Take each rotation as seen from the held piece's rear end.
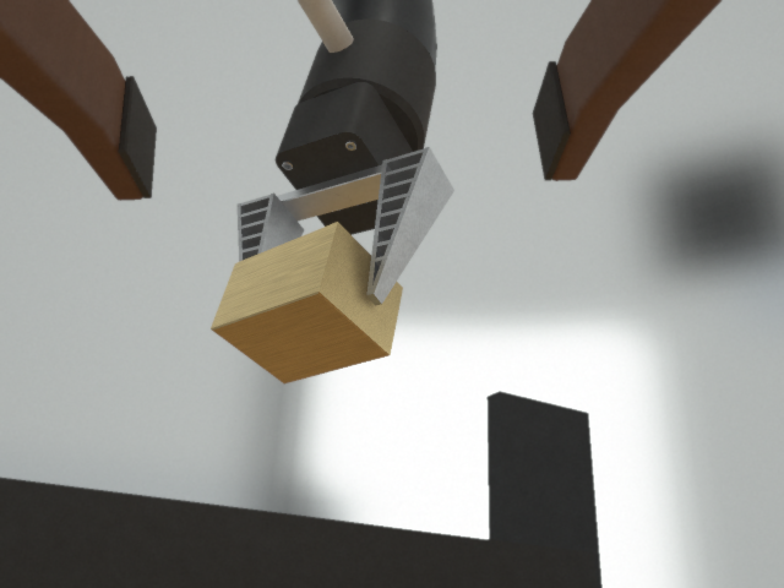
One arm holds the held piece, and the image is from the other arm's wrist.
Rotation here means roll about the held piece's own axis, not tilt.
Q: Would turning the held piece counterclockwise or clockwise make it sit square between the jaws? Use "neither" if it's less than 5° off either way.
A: Counterclockwise

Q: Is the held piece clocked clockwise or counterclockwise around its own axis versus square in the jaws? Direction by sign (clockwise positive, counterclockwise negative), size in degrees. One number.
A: 8
